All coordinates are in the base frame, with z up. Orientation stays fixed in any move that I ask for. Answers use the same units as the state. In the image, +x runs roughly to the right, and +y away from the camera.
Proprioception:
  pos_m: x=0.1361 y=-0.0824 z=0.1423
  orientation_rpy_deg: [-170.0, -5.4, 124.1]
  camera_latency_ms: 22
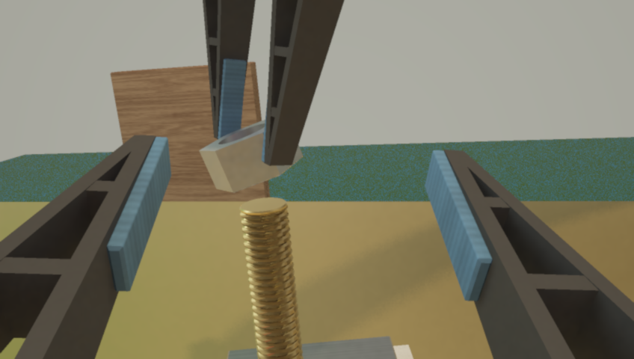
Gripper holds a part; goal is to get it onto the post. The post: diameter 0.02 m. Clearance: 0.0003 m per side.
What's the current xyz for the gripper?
x=0.1361 y=-0.0824 z=0.1423
